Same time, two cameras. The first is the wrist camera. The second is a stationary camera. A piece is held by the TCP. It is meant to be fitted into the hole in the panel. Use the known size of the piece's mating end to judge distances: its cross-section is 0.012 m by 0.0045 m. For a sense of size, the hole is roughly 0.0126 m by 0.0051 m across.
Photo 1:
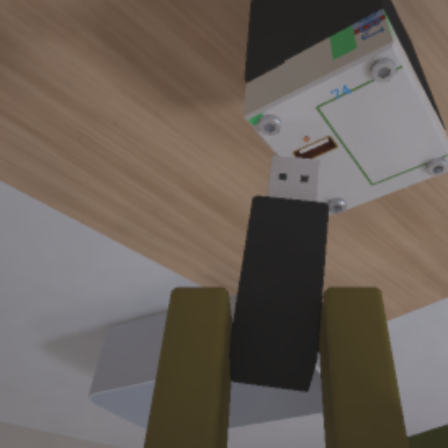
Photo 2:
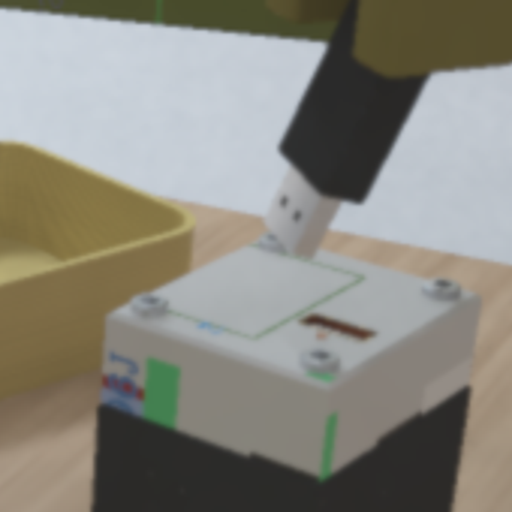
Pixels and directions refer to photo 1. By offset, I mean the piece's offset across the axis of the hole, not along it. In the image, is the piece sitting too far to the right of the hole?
No

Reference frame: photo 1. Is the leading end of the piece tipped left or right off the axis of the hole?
right

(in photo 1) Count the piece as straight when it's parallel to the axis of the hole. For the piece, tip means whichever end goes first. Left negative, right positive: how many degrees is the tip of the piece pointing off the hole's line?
9°

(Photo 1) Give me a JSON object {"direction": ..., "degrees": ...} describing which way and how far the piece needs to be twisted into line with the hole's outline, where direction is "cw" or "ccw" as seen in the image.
{"direction": "ccw", "degrees": 32}

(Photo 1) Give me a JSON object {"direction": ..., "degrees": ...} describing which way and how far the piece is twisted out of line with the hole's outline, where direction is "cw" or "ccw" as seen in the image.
{"direction": "cw", "degrees": 32}
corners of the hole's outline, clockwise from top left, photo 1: (292, 152), (329, 136), (337, 146), (301, 162)

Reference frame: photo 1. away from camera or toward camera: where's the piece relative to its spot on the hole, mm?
toward camera, 15.8 mm
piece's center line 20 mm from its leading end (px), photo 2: (340, 134)
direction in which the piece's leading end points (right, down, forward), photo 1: [0.12, -0.88, 0.46]
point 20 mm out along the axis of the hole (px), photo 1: (319, 199)
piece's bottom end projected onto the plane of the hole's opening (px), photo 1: (293, 110)
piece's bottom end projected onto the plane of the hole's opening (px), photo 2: (275, 353)
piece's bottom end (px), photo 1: (295, 161)
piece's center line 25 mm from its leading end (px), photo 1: (284, 258)
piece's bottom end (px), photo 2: (286, 241)
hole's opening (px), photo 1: (315, 149)
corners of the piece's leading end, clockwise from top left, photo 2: (261, 222), (283, 227), (313, 260), (290, 255)

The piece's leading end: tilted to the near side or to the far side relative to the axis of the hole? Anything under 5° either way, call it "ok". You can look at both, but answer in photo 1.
near side
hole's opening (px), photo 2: (337, 327)

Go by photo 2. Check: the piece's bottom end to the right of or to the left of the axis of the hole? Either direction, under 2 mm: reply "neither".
left
